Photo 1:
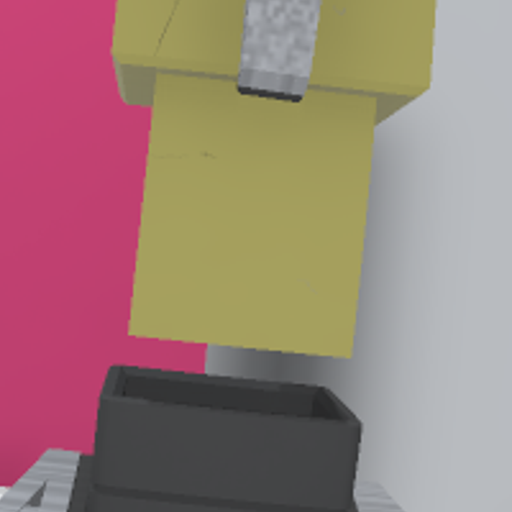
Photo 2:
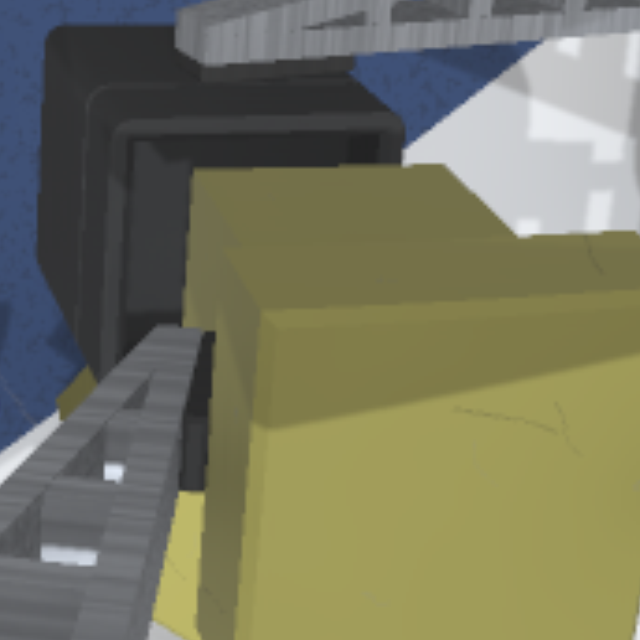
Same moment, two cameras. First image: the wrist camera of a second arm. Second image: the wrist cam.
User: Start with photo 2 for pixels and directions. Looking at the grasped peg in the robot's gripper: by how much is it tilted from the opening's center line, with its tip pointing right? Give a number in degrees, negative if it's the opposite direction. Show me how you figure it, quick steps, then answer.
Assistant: Tip at [310, 286]
30 mm back along its center line: [412, 431]
If it were straight, that would be at [428, 428]
The difference has a component of 16.2 px left
At about 11.32 px/mm, that's 16.2 / 11.32 = 1.4 mm
Its back end leans asin(1.4 / 30) = 3° that way, so its tip points right
So: +3
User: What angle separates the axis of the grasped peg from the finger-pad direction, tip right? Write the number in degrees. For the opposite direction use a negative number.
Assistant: -19
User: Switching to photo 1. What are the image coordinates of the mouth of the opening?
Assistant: [226, 391]
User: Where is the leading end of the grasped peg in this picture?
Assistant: [233, 340]
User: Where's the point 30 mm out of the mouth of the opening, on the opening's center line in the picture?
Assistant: [253, 151]
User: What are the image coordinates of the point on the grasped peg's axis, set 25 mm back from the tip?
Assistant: [254, 136]
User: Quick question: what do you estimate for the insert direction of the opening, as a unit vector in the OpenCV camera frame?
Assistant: [-0.11, 0.99, 0.00]
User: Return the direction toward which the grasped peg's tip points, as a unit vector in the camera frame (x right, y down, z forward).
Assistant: [-0.11, 0.99, -0.05]
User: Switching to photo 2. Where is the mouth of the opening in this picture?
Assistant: [253, 260]
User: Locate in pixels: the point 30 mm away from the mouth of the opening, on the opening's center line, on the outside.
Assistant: [358, 395]
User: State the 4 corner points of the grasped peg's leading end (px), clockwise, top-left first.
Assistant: [193, 169], [444, 163], [417, 392], [177, 407]
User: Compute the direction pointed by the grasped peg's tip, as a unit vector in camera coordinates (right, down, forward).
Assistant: [-0.28, -0.22, 0.93]
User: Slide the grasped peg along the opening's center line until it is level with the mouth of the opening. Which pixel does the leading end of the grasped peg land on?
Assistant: [288, 260]
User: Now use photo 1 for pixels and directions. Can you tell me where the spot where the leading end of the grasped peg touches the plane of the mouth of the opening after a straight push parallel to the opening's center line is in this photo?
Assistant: [226, 395]
